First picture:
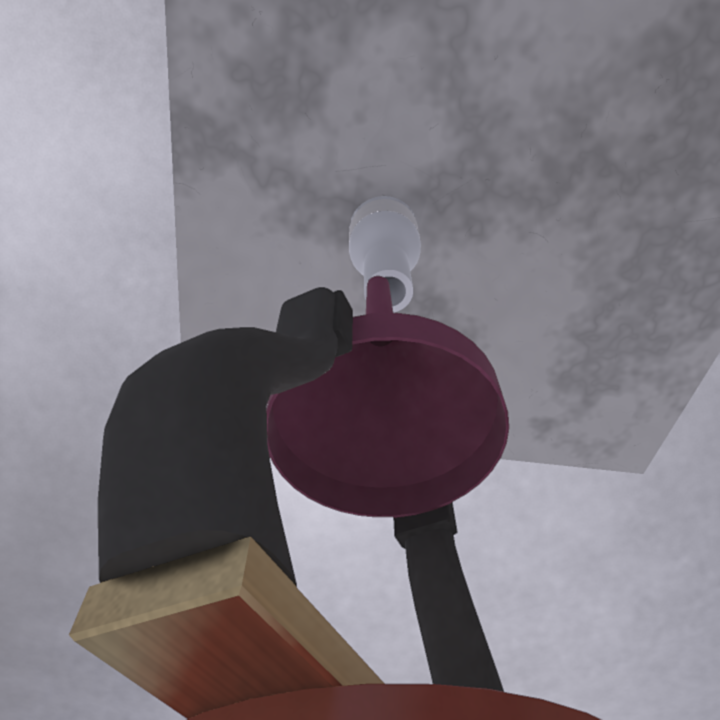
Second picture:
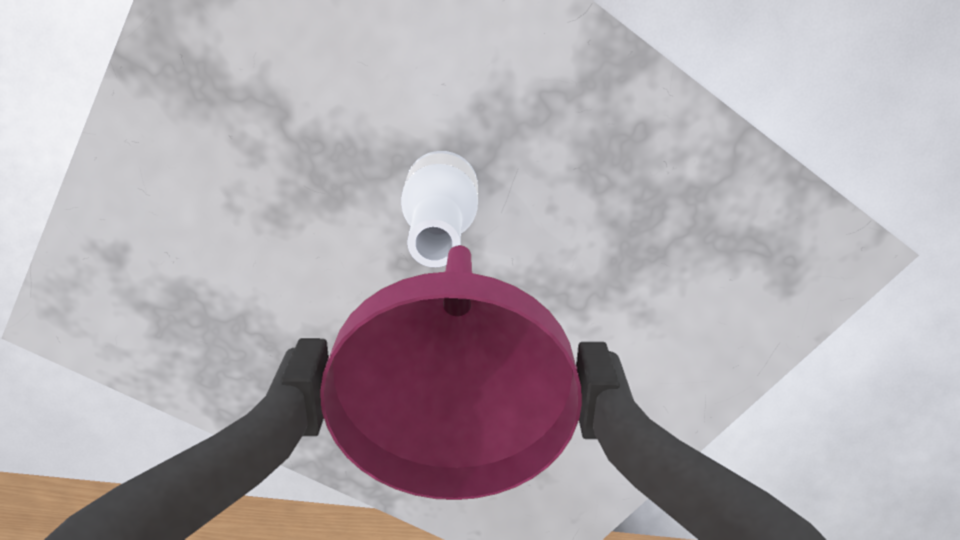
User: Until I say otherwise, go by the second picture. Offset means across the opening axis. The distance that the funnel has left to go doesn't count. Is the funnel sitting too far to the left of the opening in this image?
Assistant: No

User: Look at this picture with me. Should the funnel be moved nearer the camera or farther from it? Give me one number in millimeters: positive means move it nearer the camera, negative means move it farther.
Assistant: -1 mm

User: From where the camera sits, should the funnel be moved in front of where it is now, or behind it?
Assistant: behind

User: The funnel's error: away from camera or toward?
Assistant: Toward the camera.
